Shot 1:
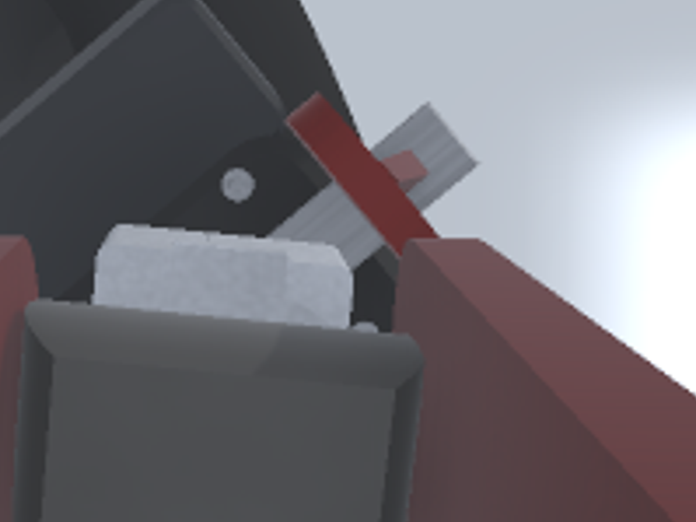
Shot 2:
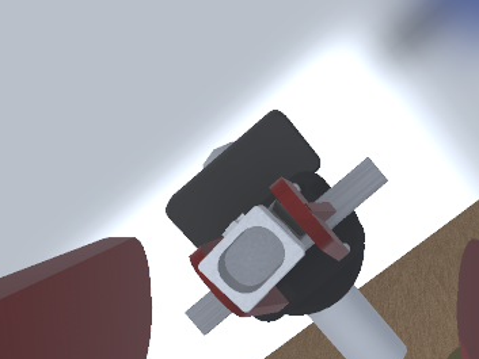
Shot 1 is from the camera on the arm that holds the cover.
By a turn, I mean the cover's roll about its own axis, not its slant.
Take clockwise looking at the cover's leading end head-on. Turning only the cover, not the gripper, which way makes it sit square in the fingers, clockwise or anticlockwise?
Clockwise
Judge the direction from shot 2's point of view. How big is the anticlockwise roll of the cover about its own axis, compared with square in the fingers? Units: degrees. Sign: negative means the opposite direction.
6
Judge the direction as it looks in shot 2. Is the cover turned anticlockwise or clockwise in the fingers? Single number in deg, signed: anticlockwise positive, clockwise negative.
6
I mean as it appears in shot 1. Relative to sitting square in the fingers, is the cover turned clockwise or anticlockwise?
Clockwise
